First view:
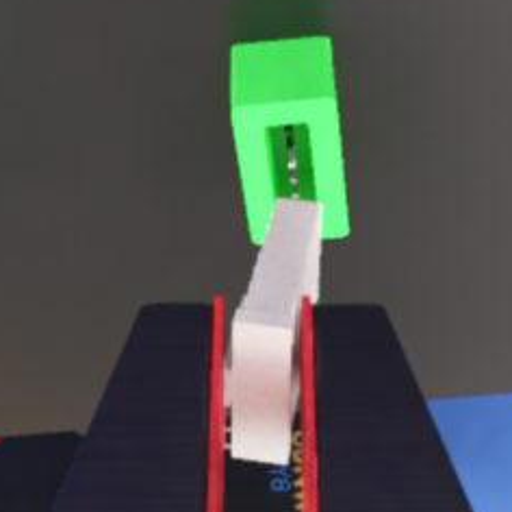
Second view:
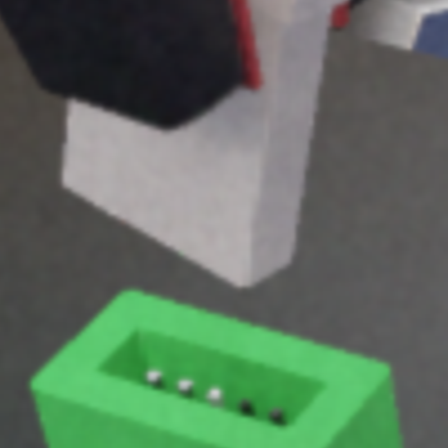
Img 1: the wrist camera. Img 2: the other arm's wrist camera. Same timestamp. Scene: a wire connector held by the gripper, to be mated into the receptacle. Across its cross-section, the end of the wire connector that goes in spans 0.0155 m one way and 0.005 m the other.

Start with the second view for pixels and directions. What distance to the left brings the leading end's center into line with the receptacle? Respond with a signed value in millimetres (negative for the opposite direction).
-0.1

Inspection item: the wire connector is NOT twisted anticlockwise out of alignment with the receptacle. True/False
True

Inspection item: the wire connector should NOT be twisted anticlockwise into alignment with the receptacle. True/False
False

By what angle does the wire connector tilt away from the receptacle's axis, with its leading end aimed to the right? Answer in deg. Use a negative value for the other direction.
-16

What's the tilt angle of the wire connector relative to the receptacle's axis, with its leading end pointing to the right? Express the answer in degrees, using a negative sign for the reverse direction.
-16

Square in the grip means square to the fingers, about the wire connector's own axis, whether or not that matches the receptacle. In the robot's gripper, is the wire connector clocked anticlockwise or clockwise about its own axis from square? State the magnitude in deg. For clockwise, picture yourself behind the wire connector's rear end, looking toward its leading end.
1° clockwise
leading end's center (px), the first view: (296, 257)
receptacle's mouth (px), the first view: (292, 174)
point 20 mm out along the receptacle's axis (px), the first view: (299, 305)
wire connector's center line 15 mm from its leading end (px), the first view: (273, 345)
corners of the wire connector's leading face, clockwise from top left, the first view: (276, 196), (322, 201), (316, 316), (272, 310)
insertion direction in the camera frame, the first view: [-0.02, -0.67, 0.74]
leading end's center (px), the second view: (176, 225)
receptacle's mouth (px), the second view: (211, 376)
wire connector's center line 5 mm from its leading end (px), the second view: (184, 162)
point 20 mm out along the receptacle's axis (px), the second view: (158, 139)
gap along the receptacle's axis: 13.1 mm
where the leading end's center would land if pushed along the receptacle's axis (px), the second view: (209, 376)
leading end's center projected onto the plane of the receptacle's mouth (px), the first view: (292, 175)
